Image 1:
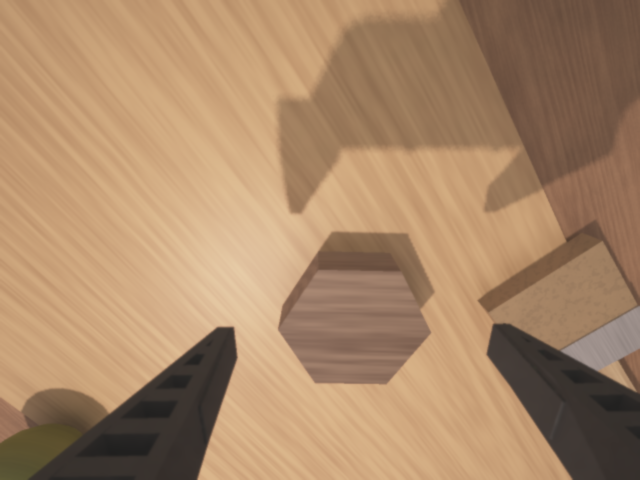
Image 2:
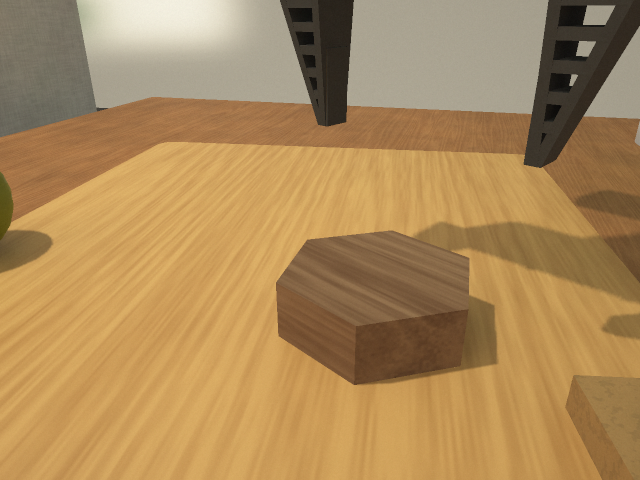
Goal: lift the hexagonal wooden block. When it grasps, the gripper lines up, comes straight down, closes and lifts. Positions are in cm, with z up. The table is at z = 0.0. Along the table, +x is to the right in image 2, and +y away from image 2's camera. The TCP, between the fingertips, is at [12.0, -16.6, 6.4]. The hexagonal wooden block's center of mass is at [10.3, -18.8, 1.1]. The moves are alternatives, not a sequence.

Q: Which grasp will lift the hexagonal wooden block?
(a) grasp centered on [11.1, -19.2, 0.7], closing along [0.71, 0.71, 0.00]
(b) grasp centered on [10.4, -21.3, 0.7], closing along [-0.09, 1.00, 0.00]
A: (a)

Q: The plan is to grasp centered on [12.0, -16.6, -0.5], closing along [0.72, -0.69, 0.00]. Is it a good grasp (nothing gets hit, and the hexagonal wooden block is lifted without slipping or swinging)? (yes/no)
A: no

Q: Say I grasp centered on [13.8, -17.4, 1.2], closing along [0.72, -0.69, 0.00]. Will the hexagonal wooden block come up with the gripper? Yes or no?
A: No

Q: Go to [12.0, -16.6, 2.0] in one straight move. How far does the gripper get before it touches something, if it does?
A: All the way

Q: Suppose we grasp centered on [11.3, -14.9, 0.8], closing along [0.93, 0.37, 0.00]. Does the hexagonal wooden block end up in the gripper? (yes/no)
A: no

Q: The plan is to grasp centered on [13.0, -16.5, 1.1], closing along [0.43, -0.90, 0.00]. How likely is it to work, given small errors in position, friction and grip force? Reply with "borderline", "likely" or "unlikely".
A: unlikely
